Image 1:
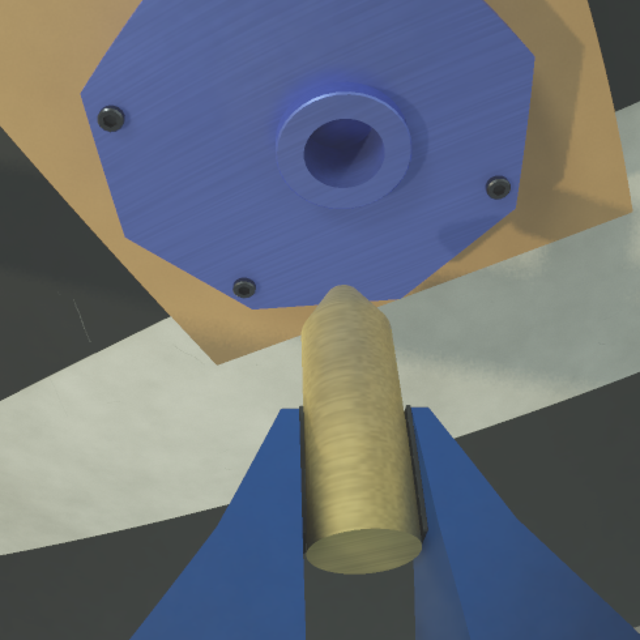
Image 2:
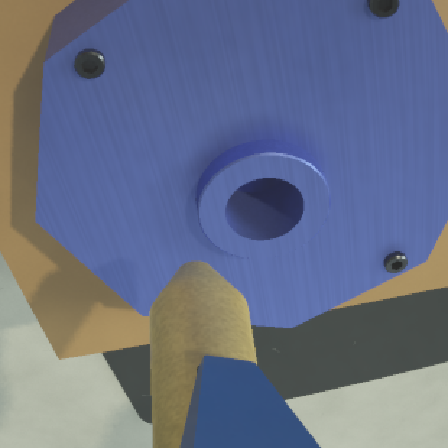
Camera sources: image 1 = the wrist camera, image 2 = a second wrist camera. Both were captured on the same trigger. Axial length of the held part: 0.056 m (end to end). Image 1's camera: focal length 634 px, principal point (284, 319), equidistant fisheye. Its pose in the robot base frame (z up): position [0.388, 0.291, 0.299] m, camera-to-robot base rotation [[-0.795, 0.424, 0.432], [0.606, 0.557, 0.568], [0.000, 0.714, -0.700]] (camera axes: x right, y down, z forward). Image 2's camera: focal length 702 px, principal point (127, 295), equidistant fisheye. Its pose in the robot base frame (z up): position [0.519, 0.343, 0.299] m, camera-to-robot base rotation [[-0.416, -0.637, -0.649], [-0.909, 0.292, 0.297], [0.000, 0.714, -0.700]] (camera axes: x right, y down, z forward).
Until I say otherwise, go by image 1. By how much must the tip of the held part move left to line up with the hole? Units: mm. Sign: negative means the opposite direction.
-3.9

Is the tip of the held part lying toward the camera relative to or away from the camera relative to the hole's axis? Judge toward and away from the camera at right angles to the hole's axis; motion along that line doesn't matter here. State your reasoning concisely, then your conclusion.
Image 1: leading end at (342, 296), hole at (344, 154)
Image 2: leading end at (195, 273), hole at (265, 210)
Let g be the gap along the axis, d the offset away from image 1's camera, and s the offset to the right in image 1
s ≈ -3.9 mm
In image 1 it looks 28.6 mm out along the axis: 0.52 g + 0.86 d + 0.02 s = 28.6
In image 2 it looks 8.6 mm out along the axis: 0.64 g - 0.28 d + 0.71 s = 8.6
Solving: g = 25.6 mm, d = 17.9 mm
Answer: away

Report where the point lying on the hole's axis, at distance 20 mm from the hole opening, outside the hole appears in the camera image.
(352, 207)

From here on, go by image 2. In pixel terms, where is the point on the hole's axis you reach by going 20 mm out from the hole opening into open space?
(279, 272)

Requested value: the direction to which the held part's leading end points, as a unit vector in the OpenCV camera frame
[0.00, -0.71, 0.70]

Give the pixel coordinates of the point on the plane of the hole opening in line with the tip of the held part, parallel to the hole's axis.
(186, 190)

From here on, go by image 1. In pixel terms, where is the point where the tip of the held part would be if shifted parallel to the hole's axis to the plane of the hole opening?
(335, 221)
